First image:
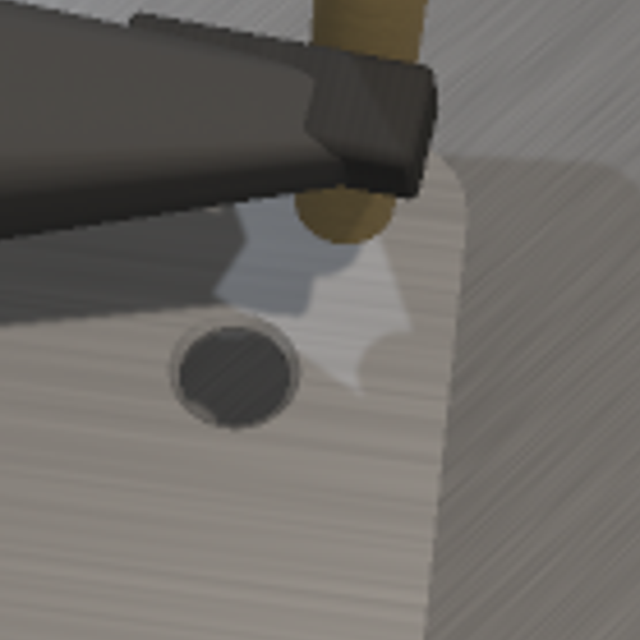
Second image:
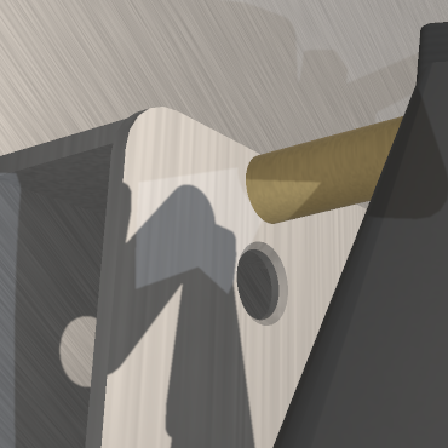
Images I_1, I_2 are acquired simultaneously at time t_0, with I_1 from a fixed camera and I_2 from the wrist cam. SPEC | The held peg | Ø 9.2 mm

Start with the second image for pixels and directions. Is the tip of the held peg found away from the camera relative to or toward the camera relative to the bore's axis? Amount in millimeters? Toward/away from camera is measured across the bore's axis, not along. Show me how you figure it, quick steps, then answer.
The second image: tip at (267, 189), bore at (263, 283)
The first image: tip at (344, 200), bore at (234, 370)
Let g be the gap along the axis, d the offset away from the second image's camera, and s the offset downward in the second image
s ≈ -12.3 mm
In the second image it looks 2.5 mm out along the axis: 0.82 g + 0.57 d + 0.03 s = 2.5
In the first image it looks 15.8 mm out along the axis: 0.47 g - 0.85 d - 0.25 s = 15.8
Solving: g = 10.0 mm, d = -9.4 mm
Answer: Toward, 9.4 mm
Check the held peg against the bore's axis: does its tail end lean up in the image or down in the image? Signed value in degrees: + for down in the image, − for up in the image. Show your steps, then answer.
Tip at (267, 189)
10 mm back along its center line: (334, 172)
If it were straight, that would be at (334, 172)
The difference has a component of 0.5 px up in the image
At about 7.91 px/mm, that's 0.5 / 7.91 = 0.1 mm
Its tail end leans asin(0.1 / 10) = 1° that way, so its tip points down in the image
Answer: -1
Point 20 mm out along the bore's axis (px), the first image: (240, 259)
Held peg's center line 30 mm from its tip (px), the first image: (368, 13)
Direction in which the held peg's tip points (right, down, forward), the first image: [-0.03, 0.52, 0.85]
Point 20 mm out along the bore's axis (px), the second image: (387, 257)
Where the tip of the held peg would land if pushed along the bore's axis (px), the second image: (203, 205)
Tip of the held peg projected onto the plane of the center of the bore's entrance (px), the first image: (338, 257)
